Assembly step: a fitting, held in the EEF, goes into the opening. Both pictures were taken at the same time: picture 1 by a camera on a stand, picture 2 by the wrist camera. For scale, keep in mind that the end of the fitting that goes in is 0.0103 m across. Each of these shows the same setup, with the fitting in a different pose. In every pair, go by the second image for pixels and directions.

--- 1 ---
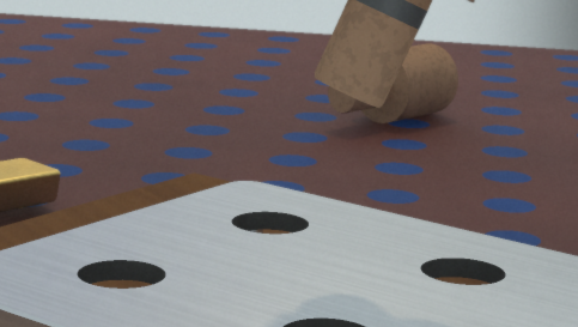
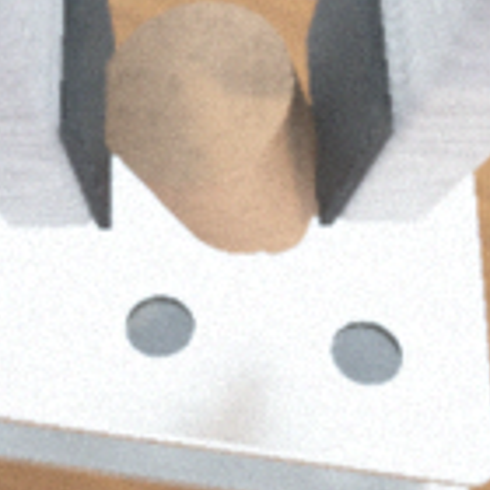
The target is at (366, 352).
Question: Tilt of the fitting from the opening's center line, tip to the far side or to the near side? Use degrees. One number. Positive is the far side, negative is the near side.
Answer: 20

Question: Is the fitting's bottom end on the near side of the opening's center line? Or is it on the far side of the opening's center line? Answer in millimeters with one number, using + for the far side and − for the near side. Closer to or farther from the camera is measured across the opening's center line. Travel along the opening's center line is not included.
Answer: 4.0
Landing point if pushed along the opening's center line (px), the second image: (265, 303)
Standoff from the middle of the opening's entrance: 23.4 mm

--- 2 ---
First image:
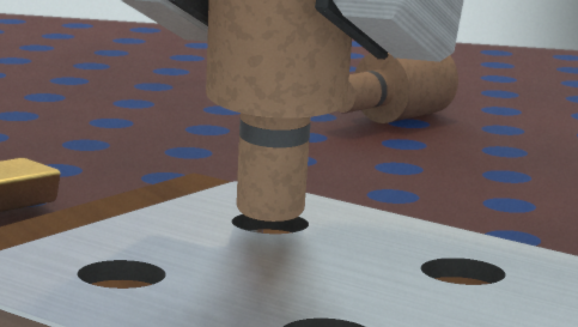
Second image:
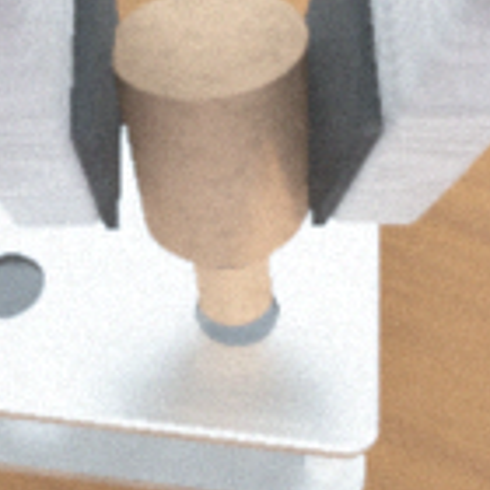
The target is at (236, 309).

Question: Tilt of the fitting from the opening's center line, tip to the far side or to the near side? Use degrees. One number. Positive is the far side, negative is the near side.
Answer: -5

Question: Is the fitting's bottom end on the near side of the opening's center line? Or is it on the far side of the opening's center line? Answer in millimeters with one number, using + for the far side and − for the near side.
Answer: 0.5
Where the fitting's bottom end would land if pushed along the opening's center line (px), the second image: (235, 305)
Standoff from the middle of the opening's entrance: 2.4 mm

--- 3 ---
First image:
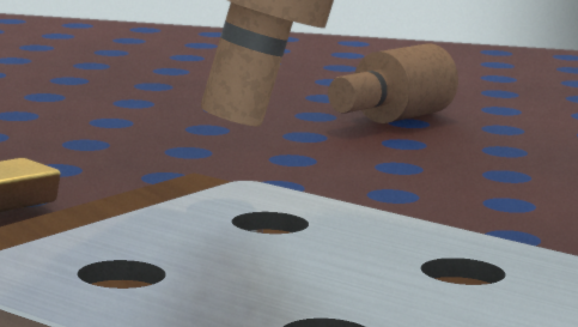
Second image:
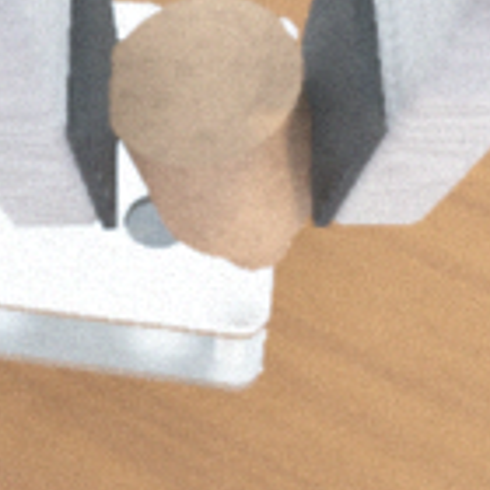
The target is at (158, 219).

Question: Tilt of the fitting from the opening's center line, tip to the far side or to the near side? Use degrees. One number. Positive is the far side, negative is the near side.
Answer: 11

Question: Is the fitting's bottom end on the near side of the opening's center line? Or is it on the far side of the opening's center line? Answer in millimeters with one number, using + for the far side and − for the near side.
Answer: -11.9
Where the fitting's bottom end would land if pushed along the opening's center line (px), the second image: (249, 284)
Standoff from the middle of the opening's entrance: 12.3 mm

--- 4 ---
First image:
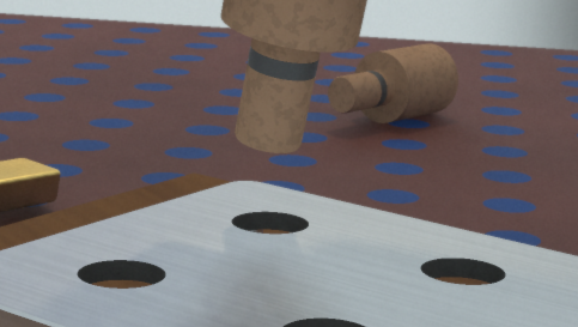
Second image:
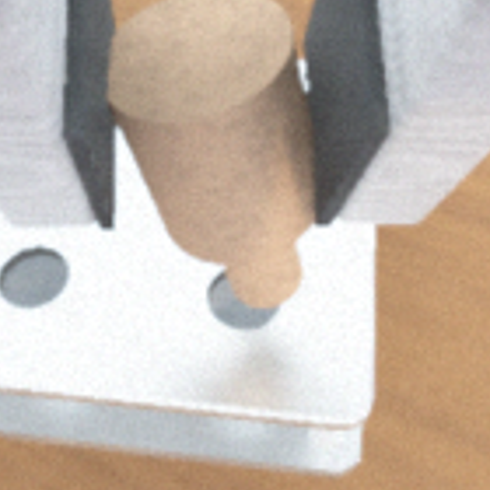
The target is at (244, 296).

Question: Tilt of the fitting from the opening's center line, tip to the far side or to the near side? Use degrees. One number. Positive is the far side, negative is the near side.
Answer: -2

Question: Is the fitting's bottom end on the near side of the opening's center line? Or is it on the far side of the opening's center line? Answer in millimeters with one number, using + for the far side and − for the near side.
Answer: -4.0
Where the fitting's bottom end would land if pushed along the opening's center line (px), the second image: (267, 319)
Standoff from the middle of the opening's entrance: 11.5 mm

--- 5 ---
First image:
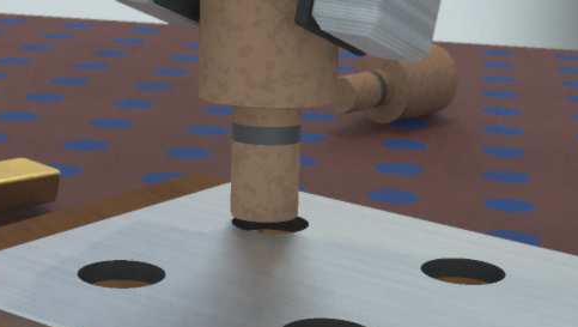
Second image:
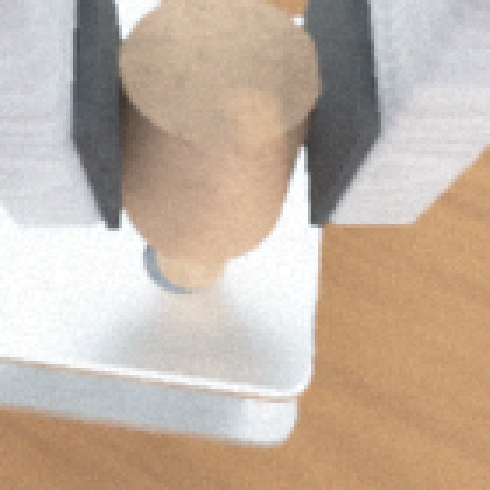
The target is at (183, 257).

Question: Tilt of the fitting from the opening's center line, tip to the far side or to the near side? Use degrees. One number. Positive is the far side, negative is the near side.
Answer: 3

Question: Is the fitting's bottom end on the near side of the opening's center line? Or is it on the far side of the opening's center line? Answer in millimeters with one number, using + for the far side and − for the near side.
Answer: -0.4
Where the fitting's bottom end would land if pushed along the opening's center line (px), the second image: (192, 260)
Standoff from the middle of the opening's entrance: 0.8 mm
